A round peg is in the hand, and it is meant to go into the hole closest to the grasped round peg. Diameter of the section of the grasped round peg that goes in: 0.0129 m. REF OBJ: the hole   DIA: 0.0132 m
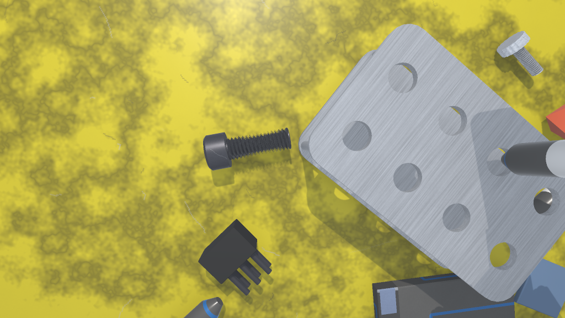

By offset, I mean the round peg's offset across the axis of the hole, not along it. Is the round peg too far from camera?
No

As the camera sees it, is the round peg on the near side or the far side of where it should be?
the near side

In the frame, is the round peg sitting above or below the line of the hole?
Above

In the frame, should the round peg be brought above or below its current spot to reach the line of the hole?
Below

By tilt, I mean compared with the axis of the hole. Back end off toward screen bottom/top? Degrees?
Toward screen top, 4°

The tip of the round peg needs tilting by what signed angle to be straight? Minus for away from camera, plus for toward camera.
+4°
